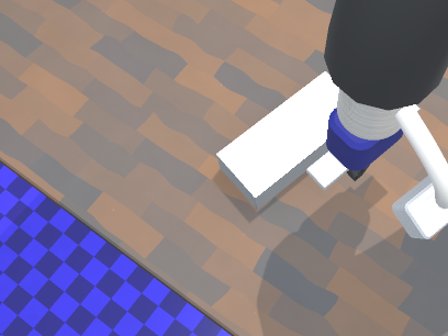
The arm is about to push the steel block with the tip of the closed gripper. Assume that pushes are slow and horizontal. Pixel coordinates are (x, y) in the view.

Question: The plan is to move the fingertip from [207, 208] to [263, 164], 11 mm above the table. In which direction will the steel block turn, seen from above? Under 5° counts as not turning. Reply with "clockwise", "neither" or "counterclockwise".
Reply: neither
